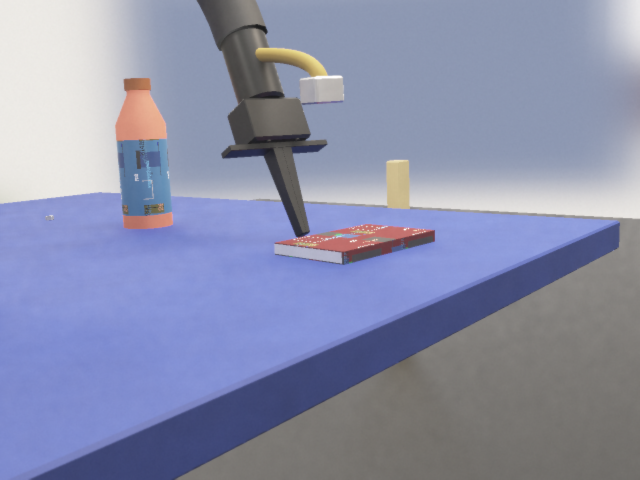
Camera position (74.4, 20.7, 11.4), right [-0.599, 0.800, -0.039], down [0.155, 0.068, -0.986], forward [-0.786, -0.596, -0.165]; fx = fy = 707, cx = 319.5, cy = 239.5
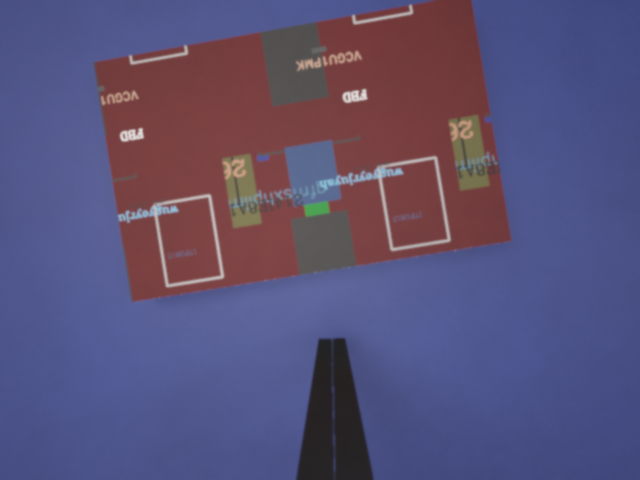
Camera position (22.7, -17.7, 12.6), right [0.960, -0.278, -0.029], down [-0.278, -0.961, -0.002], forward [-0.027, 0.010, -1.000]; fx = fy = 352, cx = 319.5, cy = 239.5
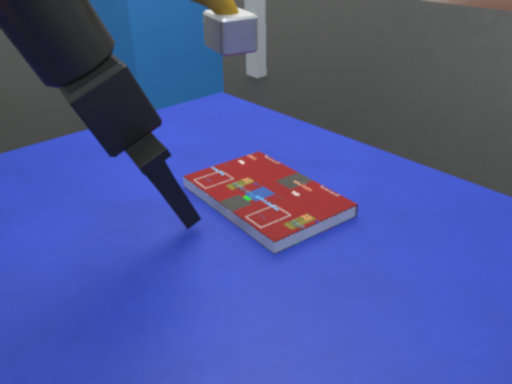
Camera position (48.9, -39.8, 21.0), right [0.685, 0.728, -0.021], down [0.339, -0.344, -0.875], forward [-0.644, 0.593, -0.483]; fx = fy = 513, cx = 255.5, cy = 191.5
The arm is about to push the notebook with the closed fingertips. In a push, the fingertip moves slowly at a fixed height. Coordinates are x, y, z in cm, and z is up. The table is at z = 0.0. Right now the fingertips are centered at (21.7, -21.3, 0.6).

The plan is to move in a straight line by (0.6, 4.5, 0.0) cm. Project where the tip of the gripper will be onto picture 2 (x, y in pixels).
(313, 220)

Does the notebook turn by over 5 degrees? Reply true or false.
false

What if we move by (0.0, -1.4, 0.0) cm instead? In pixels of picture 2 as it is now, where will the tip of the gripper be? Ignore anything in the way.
(343, 388)

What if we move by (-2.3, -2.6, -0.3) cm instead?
(290, 437)
